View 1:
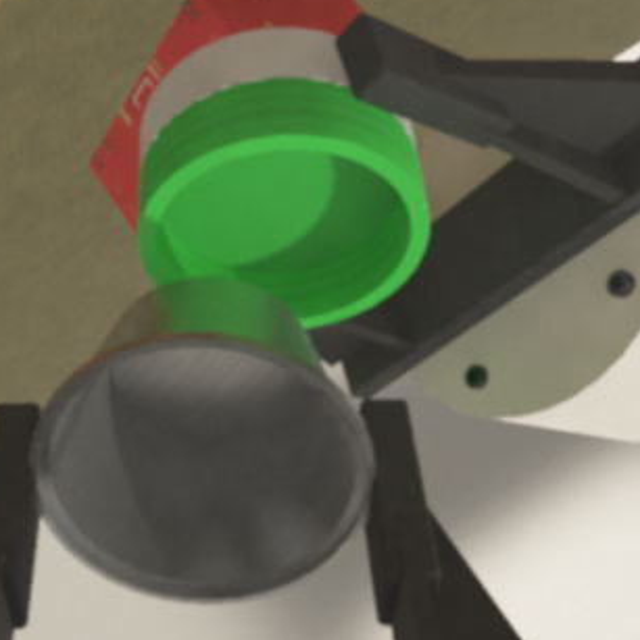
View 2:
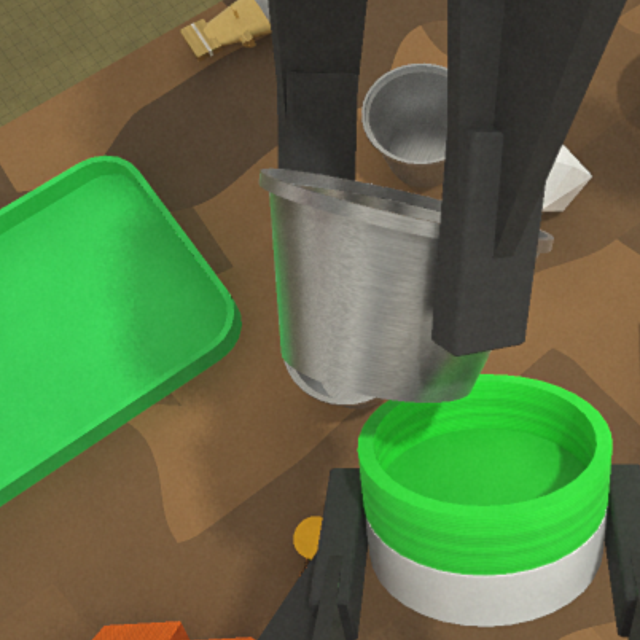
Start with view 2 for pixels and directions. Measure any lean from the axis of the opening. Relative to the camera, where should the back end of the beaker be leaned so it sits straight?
Toward the camera
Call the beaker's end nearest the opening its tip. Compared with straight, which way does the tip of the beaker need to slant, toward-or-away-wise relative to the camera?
Away from the camera
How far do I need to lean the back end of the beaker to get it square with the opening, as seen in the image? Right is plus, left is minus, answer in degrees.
-15°
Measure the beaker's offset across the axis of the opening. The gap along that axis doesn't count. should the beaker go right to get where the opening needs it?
yes
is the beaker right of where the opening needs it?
no
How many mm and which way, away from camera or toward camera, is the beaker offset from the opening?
2.8 mm away from the camera.
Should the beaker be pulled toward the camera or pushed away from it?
pulled
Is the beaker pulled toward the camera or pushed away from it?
pushed
